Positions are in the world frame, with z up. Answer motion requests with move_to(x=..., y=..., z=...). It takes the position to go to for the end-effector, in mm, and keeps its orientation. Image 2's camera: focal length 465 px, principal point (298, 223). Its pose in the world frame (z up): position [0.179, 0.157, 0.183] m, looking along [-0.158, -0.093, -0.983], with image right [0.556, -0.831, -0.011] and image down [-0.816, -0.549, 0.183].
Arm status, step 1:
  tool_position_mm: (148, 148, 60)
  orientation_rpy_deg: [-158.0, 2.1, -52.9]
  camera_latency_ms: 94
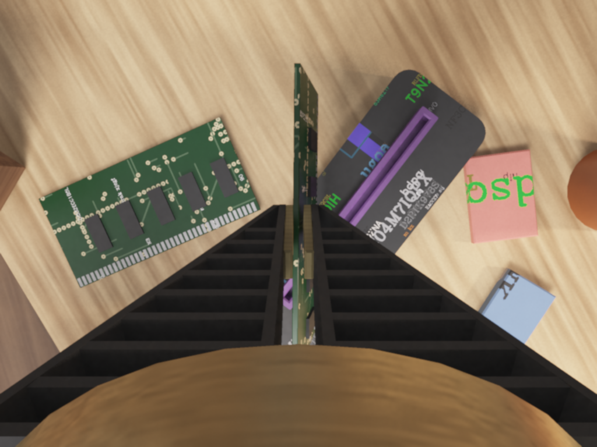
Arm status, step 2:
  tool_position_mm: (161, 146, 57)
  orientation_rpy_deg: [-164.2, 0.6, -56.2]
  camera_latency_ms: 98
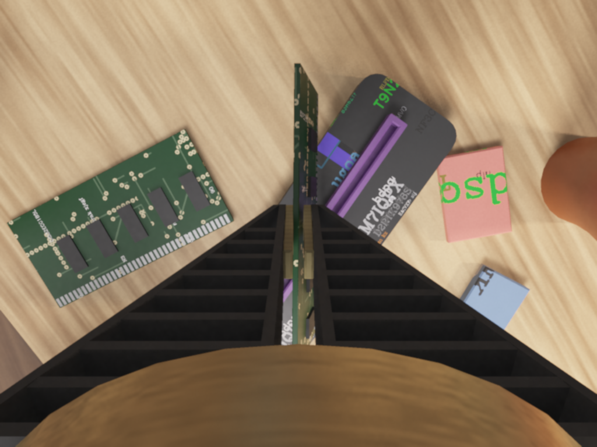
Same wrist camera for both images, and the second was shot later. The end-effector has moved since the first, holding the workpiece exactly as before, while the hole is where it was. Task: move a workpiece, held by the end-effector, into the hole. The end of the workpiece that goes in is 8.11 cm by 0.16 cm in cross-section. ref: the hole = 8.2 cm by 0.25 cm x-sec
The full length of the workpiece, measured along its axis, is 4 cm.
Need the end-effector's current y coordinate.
146
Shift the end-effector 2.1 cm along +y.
move_to(x=161, y=167, z=57)
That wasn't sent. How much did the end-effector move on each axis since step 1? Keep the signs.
(13, -2, -3)
